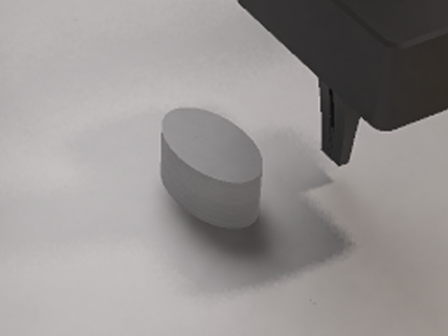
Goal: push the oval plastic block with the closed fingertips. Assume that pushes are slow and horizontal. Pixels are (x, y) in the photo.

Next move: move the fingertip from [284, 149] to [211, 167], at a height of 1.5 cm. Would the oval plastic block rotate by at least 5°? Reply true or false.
false
